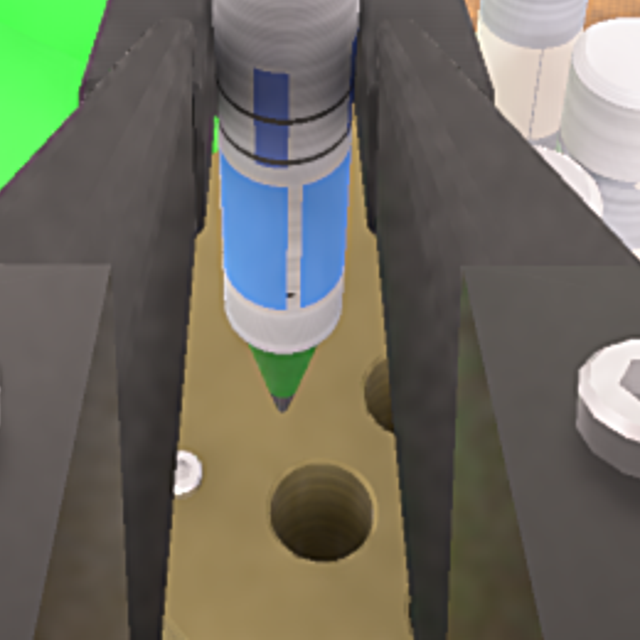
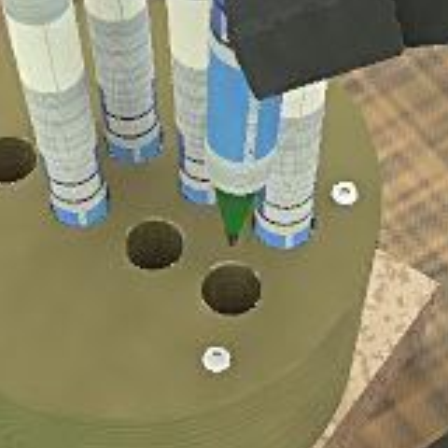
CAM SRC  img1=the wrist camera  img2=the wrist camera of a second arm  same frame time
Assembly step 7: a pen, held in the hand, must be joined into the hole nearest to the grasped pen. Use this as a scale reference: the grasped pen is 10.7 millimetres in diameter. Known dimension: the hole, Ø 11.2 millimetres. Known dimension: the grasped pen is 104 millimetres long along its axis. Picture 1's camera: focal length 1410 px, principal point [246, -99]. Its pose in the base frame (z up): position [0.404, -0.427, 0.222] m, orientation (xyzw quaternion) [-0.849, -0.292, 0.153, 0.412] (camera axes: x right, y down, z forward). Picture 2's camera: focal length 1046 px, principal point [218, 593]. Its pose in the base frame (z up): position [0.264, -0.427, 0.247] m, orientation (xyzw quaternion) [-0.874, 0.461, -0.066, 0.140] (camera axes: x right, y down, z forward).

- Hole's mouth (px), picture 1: [321, 509]
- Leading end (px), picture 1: [282, 407]
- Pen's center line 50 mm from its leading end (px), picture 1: [285, 70]
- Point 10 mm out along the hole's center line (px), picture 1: [323, 458]
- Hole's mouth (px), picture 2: [231, 288]
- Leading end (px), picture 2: [231, 244]
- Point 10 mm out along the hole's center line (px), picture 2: [230, 255]
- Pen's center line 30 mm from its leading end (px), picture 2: [243, 110]
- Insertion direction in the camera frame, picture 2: [0.01, 0.31, 0.95]
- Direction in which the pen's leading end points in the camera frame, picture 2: [-0.04, 0.32, 0.95]
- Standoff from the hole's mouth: 19.0 mm
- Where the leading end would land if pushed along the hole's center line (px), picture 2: [231, 307]
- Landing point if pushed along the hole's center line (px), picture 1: [283, 508]
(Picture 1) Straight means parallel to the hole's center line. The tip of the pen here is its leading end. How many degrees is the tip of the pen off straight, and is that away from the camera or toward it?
3°, away from the camera
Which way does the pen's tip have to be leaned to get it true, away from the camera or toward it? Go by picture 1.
Toward
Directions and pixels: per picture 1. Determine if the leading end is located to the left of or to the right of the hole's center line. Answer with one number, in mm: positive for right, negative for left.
-4.2
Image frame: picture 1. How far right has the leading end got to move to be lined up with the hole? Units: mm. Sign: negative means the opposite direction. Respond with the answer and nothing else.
4.2
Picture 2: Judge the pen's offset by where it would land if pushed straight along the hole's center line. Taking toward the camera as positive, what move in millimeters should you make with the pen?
-4.2 mm
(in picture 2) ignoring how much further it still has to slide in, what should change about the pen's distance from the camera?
make it farther
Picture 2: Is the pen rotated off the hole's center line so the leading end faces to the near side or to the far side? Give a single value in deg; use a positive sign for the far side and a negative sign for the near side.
-1
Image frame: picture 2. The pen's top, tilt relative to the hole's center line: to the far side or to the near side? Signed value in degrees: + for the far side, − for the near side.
1
